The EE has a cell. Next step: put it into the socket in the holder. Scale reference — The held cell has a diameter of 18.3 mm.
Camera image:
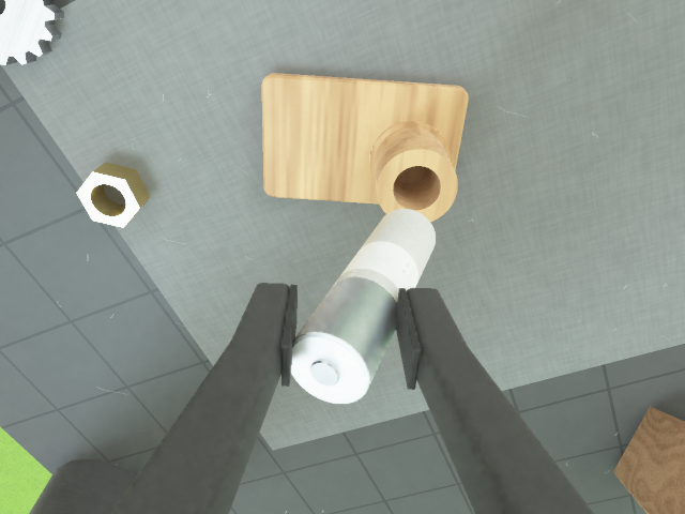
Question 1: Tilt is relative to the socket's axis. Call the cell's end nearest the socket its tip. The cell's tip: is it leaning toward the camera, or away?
away
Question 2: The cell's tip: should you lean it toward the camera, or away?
toward
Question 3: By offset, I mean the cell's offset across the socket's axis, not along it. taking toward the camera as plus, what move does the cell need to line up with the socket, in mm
-6 mm
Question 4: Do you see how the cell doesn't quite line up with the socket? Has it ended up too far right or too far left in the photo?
It's ended up too far left.
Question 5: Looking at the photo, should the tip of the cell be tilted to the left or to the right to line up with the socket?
To the left.
